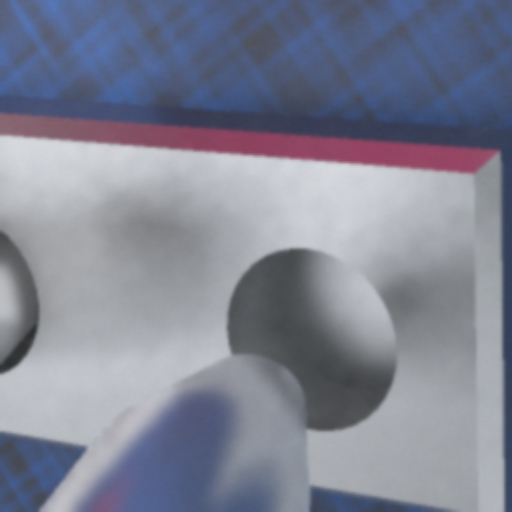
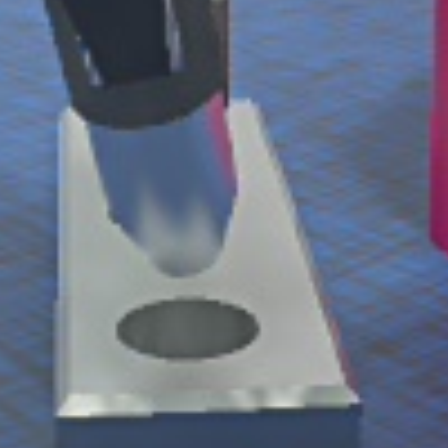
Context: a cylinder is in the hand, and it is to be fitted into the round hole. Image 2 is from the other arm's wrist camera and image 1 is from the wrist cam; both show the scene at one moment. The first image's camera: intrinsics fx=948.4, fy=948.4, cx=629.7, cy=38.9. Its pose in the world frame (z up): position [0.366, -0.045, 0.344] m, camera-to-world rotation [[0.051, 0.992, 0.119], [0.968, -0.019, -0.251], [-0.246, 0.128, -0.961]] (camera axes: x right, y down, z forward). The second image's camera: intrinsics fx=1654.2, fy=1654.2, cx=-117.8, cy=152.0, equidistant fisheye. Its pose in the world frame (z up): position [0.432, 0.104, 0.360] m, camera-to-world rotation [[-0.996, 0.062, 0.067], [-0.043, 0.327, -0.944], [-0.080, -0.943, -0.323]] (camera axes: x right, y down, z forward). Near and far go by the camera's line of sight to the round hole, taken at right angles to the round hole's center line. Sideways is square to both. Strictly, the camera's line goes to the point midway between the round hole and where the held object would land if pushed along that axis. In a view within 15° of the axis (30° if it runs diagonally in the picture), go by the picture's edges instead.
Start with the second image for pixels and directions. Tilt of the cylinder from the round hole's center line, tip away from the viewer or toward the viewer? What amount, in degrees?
away, 14.0°
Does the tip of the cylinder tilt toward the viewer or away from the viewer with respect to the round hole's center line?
away
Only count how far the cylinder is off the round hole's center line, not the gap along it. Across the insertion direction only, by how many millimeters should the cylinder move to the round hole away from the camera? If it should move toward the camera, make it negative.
+2 mm
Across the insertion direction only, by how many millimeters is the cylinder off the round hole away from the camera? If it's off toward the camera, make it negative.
-2 mm
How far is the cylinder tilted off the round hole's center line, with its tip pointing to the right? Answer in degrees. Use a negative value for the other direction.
+9.4
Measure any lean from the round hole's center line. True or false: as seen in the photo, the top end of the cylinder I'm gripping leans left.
True
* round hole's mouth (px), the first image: [309, 340]
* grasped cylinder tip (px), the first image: [252, 399]
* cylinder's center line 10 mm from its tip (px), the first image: [203, 480]
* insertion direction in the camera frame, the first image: [0.25, -0.13, 0.96]
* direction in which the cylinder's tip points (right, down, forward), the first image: [0.02, -0.31, 0.95]
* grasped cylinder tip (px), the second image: [186, 254]
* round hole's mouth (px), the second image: [187, 328]
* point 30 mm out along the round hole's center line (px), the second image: [184, 121]
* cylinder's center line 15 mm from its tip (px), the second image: [166, 163]
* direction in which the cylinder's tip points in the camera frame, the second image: [0.28, 0.82, 0.50]
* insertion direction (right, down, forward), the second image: [0.08, 0.94, 0.32]
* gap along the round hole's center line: 12 mm
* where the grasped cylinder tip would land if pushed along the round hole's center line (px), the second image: [187, 333]
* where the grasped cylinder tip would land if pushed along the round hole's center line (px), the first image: [323, 343]
